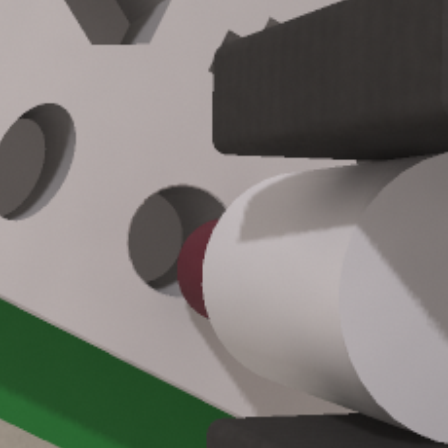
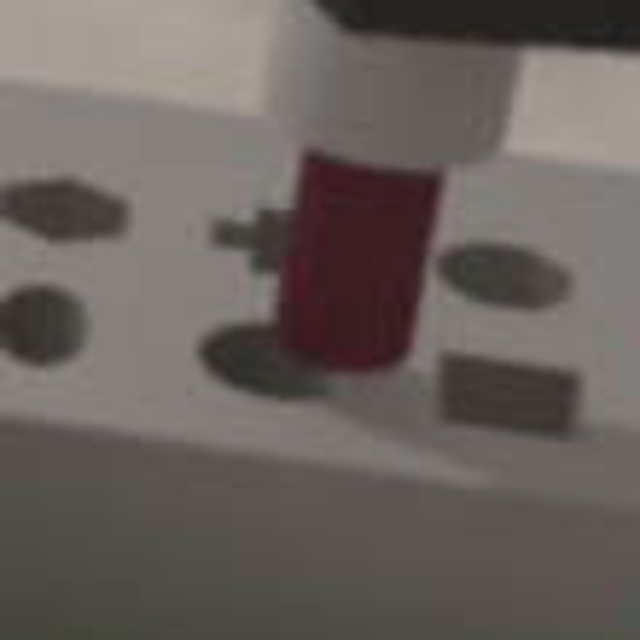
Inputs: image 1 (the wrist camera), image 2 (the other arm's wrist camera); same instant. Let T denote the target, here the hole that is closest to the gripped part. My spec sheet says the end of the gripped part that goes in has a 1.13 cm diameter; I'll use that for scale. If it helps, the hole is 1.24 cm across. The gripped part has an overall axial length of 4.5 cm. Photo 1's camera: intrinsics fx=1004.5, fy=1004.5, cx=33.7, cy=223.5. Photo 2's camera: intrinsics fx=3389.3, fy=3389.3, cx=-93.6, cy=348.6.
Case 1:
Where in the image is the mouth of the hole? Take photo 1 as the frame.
[182, 241]
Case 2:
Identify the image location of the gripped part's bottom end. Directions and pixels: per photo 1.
[225, 269]
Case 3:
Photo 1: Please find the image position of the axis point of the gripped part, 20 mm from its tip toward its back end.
[305, 278]
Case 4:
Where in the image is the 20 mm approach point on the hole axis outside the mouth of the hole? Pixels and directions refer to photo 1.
[249, 249]
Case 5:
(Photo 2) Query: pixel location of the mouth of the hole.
[275, 360]
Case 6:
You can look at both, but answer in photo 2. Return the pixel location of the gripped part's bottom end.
[340, 341]
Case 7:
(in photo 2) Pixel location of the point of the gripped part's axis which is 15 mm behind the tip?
[372, 172]
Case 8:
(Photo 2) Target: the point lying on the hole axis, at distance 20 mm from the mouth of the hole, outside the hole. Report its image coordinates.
[315, 138]
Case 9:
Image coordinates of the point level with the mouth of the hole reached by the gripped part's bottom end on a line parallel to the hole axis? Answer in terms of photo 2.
[334, 374]
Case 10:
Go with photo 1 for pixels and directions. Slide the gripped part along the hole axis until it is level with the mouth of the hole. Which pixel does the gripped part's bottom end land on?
[215, 268]
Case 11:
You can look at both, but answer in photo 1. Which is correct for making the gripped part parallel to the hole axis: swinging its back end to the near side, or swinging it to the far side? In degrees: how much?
Near side, 0.5 deg
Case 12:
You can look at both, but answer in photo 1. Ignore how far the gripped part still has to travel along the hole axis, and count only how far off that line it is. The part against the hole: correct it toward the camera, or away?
toward the camera
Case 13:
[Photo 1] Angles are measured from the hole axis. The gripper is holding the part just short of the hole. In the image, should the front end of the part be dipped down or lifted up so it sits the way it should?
up
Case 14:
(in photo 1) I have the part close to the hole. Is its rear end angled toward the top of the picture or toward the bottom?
Top
